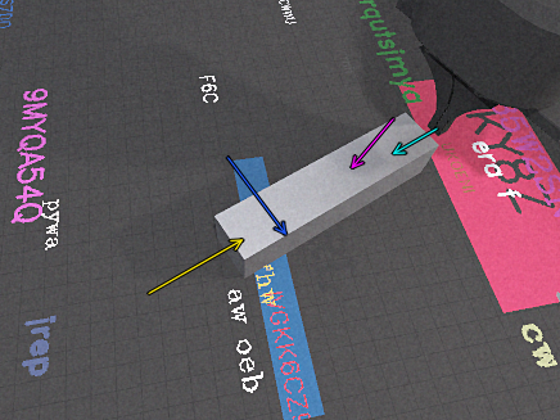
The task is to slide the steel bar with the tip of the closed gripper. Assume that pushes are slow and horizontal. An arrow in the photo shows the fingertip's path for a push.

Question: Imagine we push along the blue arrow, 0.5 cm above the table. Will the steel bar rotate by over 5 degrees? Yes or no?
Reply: Yes
